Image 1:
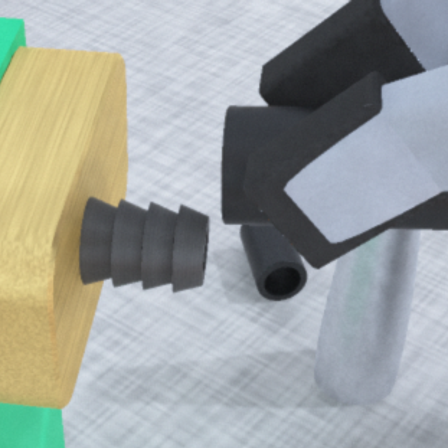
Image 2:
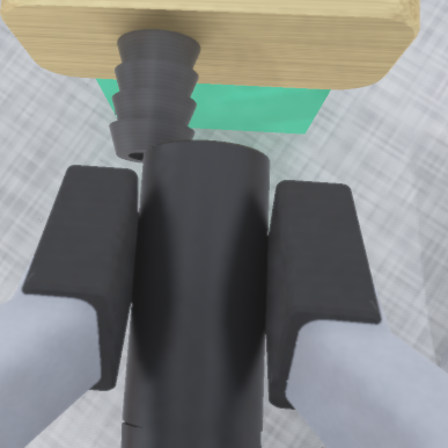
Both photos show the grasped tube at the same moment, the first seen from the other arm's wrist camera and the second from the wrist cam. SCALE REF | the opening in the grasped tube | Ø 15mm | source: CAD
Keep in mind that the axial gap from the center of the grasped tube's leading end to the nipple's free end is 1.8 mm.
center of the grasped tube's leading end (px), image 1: (225, 165)
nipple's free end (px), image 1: (205, 251)
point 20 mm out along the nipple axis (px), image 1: (328, 262)
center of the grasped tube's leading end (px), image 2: (206, 158)
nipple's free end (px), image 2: (149, 157)
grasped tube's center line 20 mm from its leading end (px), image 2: (198, 294)
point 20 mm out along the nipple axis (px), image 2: (139, 278)
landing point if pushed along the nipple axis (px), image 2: (207, 146)
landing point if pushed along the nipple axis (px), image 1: (214, 164)
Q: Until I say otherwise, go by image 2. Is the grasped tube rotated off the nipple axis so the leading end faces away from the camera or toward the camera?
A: away
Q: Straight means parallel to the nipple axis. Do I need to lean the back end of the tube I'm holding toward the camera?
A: No.
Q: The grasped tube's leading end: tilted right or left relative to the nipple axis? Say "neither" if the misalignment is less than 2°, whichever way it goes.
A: neither
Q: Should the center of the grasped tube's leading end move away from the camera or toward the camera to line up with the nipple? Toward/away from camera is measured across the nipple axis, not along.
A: away
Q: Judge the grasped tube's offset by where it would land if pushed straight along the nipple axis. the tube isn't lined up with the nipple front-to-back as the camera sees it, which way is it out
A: forward, toward the camera
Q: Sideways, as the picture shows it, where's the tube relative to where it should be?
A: Too far right
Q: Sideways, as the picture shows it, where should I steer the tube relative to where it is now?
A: Further left
